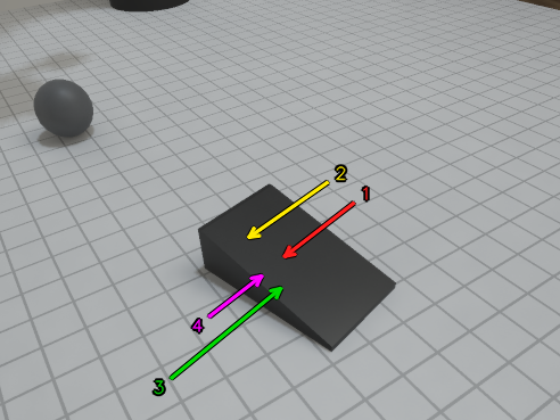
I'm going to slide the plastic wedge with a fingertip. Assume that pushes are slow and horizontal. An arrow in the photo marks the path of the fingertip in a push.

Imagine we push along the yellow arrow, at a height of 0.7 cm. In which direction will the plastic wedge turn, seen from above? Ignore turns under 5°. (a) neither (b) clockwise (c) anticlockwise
c
